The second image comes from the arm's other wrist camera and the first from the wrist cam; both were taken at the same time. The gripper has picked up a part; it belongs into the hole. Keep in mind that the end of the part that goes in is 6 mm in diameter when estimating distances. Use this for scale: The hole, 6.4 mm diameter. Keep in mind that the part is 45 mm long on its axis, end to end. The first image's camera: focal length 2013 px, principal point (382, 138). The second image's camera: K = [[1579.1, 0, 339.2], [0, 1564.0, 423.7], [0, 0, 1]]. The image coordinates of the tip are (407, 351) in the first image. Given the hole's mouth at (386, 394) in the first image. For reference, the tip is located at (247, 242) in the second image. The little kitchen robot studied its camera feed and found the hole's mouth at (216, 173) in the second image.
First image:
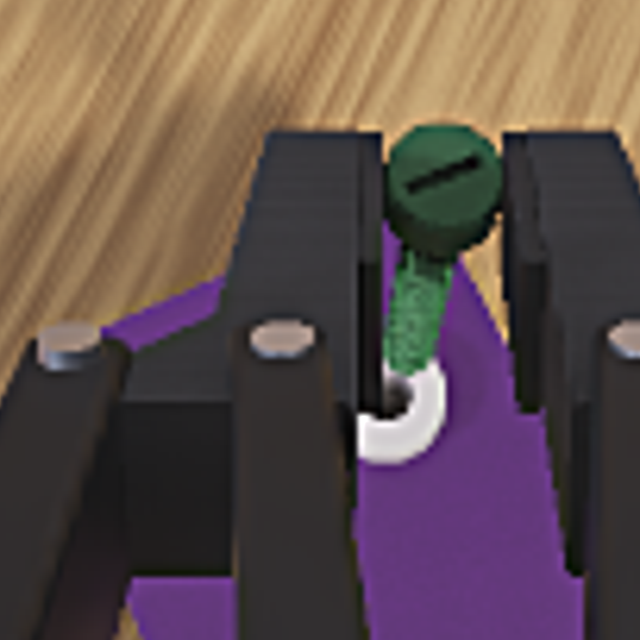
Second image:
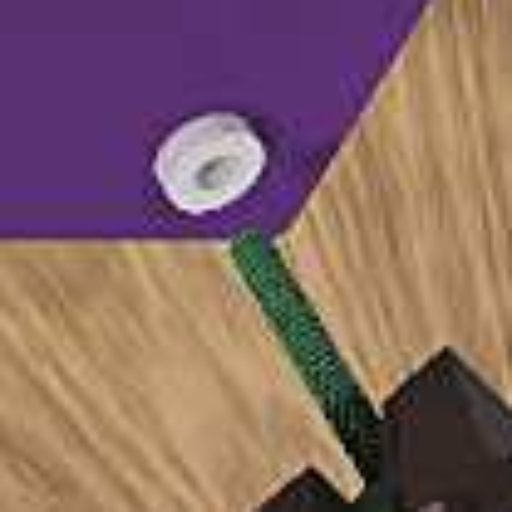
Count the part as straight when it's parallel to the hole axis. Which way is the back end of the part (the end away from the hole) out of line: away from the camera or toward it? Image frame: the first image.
Away from the camera
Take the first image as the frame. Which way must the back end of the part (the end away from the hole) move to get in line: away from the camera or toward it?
Toward it
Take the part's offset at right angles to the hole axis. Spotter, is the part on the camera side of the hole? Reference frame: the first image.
No
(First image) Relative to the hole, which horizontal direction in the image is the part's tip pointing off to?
Left
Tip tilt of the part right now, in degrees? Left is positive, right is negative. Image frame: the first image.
+2°
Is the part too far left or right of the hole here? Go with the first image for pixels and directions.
right
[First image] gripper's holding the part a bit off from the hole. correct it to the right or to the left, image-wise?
to the left
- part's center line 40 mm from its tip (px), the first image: (440, 198)
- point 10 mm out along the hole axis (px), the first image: (389, 368)
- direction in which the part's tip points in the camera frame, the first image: [-0.07, 0.45, 0.89]
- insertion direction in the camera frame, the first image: [-0.03, 0.41, 0.91]
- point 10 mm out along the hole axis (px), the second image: (250, 226)
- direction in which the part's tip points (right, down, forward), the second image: [-0.47, -0.79, 0.40]
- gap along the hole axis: 10 mm
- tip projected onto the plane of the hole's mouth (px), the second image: (213, 188)
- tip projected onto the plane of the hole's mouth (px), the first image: (403, 378)
